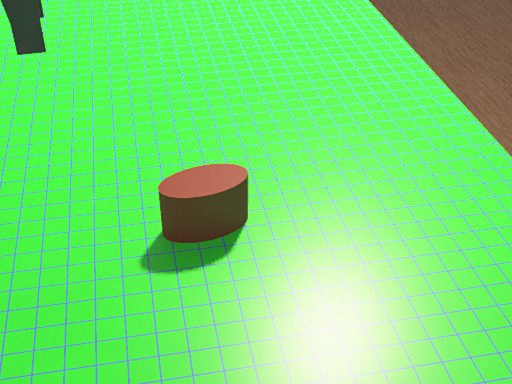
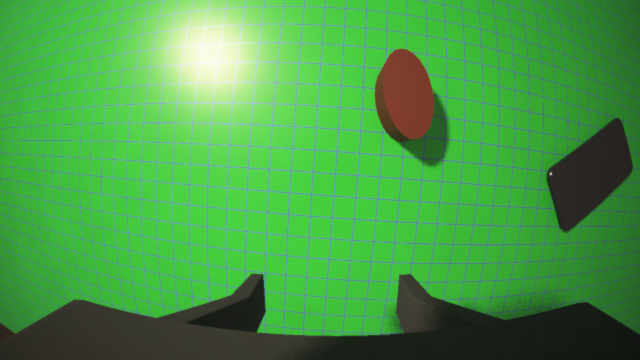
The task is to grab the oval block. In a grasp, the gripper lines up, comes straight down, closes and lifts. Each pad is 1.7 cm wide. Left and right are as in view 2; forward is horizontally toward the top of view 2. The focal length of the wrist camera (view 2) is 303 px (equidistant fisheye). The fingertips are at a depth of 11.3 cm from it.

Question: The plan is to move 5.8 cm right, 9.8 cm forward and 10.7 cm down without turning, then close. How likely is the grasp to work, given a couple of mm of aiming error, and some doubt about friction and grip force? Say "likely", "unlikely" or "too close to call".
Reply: likely

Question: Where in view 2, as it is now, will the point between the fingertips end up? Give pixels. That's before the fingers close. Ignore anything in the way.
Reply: (409, 98)

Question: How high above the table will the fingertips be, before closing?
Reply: 3.2 cm

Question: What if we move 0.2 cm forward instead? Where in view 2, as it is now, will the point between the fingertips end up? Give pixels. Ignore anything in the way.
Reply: (331, 291)

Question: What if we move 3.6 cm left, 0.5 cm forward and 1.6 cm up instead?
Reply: (229, 297)
